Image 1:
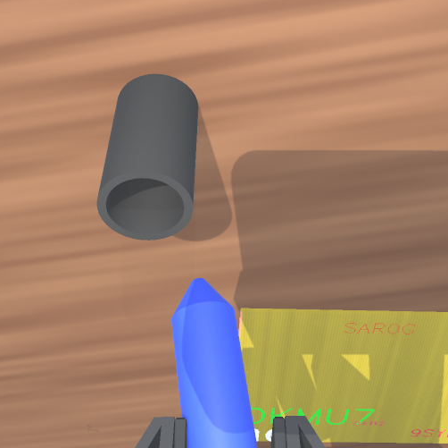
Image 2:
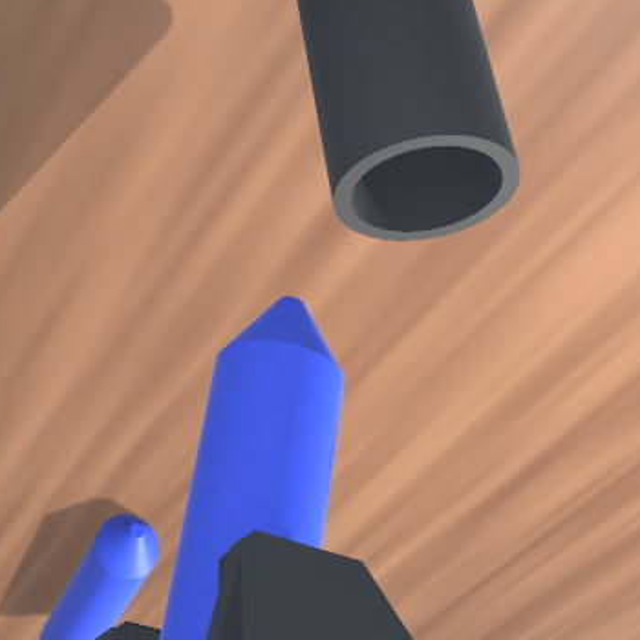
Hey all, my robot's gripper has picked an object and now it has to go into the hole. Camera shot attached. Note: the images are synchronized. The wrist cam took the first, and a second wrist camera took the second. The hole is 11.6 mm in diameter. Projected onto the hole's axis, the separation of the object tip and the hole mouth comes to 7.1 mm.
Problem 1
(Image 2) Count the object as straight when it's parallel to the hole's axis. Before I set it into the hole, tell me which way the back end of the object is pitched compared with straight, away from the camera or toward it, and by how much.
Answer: Toward the camera by 2.9°
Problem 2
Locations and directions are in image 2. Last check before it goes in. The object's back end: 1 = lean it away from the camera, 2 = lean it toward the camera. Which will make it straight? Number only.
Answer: 1
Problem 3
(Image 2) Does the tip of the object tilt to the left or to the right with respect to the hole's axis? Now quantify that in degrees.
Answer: 15.9° right
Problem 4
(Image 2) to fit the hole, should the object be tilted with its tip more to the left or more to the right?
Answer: left
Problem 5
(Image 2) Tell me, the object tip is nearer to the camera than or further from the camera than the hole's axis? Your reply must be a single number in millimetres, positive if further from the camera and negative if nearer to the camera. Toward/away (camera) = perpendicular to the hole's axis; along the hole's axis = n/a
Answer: 0.3
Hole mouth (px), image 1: [145, 207]
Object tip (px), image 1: [198, 281]
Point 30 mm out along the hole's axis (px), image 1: [121, 390]
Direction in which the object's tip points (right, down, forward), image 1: [-0.16, -0.77, 0.62]
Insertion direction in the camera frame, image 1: [-0.01, -0.60, 0.80]
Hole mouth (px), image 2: [426, 190]
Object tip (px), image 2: [291, 303]
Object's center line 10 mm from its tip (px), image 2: [269, 433]
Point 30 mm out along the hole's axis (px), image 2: [519, 599]
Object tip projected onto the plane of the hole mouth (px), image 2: [278, 218]
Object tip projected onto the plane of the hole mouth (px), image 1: [199, 244]
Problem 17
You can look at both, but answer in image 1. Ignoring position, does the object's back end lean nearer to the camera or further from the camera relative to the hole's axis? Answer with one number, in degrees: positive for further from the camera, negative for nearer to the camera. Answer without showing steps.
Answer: 12.8
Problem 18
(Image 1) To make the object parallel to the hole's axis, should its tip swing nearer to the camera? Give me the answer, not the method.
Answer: No
